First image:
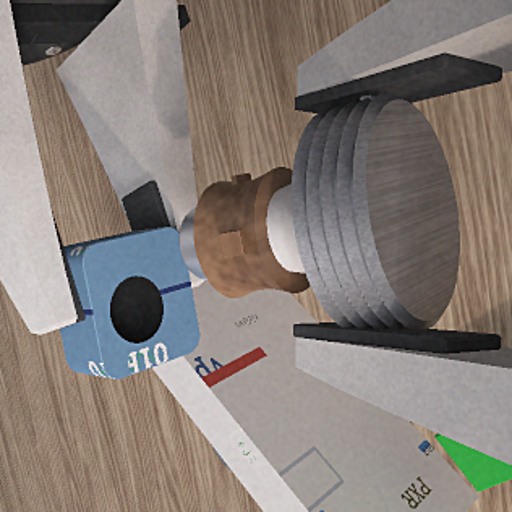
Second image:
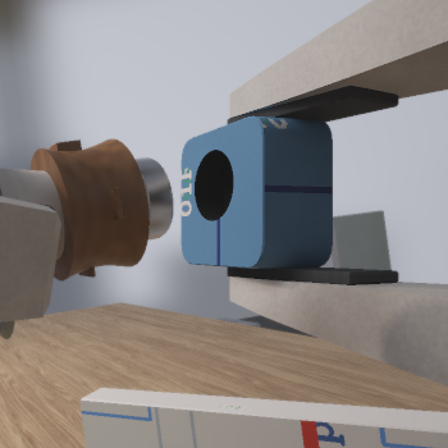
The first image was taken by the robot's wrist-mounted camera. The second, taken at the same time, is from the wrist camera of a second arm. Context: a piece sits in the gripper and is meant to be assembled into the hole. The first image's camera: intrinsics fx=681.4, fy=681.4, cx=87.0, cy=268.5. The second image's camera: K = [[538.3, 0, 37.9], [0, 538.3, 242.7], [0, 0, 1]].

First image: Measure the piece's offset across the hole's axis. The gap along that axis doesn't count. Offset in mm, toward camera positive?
-2 mm
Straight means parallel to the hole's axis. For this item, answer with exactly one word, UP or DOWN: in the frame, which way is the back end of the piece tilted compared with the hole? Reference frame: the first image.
UP
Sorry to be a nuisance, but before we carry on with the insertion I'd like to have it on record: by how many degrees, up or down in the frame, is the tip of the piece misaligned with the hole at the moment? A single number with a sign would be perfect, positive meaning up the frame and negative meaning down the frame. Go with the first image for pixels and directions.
-4°
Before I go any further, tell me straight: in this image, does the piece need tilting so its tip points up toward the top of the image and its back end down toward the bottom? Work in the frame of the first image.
Yes
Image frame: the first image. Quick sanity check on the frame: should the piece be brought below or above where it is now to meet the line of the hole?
Below
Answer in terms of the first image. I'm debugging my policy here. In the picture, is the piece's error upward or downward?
Upward
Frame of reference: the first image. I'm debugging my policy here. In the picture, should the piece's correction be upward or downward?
Downward
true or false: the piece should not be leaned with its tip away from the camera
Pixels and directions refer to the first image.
false
